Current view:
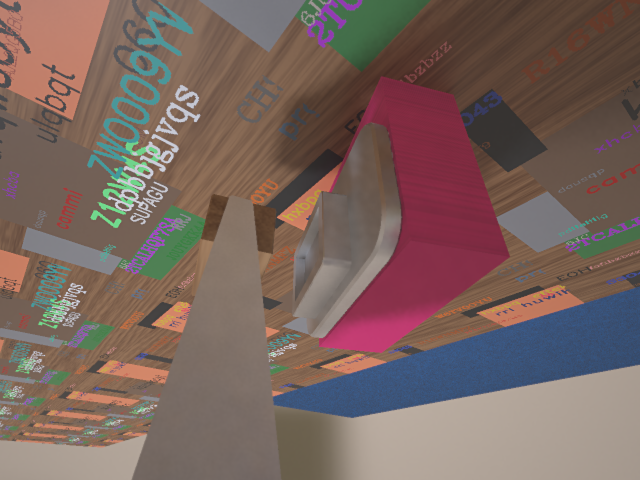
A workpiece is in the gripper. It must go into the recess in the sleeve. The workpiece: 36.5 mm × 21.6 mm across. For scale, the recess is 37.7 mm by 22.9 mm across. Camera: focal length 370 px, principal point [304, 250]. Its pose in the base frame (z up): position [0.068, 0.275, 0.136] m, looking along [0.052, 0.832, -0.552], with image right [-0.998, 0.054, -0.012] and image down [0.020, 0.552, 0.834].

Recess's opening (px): [305, 257]
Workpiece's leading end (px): [263, 259]
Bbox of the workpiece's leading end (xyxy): [251, 211, 276, 303]
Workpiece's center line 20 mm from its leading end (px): [212, 249]
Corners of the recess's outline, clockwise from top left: [318, 207], [318, 257], [294, 302], [296, 257]
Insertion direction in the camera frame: [0.97, 0.14, 0.20]
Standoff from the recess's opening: 17.3 mm
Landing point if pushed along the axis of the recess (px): [305, 265]
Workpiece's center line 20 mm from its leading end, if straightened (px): [211, 252]
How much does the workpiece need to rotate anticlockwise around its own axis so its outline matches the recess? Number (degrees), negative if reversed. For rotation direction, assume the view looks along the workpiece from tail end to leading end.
-5
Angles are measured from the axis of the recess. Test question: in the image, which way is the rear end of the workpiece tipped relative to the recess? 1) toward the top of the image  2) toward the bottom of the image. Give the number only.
1
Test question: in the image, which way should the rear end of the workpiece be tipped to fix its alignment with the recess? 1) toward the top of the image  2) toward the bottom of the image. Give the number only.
2
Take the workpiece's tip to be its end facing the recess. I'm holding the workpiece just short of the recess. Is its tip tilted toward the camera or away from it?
Away from the camera.
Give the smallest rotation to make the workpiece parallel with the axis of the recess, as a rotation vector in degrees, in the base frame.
[0, -2, 4]
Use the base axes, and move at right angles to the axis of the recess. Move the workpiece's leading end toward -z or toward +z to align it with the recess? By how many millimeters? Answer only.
-z, 3.8 mm
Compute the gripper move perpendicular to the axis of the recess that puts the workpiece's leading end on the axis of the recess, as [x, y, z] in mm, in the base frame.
[0.0, -0.1, -3.8]
